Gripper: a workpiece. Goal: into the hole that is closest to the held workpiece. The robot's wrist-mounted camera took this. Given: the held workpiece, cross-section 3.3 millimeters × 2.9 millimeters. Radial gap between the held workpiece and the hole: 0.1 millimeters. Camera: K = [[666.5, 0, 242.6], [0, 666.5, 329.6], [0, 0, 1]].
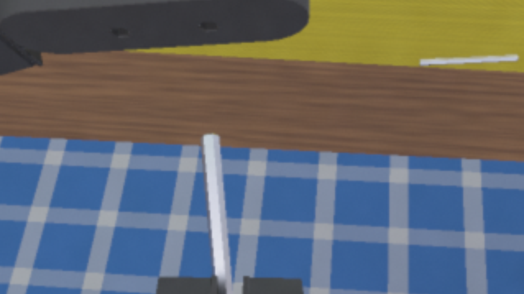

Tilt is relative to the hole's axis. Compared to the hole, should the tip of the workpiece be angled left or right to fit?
Right.

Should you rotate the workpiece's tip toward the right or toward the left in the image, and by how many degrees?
Toward the right, 5.4°

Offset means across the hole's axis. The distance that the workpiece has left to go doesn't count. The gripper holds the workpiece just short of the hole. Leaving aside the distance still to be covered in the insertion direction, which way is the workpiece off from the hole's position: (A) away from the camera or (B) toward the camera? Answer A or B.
A

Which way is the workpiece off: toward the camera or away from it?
Away from the camera, 2 mm.
